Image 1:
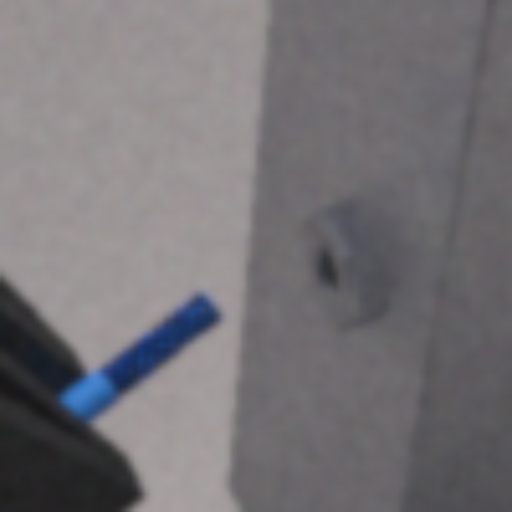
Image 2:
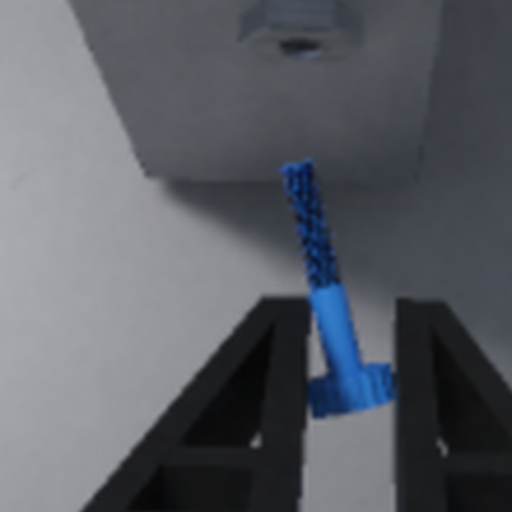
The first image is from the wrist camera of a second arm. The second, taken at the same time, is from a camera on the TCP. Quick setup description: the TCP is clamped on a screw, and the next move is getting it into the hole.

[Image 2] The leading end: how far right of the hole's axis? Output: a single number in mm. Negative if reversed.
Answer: 0
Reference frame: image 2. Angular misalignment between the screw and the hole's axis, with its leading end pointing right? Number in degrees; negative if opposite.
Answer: -15.3
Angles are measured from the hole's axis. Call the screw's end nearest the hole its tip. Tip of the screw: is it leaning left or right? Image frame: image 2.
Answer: Left.
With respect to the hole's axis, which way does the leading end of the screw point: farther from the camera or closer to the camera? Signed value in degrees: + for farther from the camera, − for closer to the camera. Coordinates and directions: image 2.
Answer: -14.5
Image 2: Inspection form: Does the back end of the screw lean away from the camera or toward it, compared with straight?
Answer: The back end leans 14.5° away from the camera.
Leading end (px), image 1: (211, 305)
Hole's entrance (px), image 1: (327, 272)
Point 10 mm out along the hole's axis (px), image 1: (208, 306)
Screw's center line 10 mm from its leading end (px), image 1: (108, 385)
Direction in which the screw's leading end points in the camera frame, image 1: [0.77, -0.57, 0.28]
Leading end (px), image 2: (297, 163)
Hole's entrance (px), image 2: (301, 49)
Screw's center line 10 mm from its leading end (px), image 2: (325, 286)
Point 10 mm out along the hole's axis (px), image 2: (296, 167)
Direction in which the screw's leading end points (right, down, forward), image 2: [-0.23, -0.97, -0.03]
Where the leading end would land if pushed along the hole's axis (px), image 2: (301, 49)
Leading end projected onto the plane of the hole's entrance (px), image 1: (327, 272)
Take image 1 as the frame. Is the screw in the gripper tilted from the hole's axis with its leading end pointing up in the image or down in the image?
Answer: Up
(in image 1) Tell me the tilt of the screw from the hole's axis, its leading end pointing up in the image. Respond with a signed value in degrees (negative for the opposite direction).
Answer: +20.8
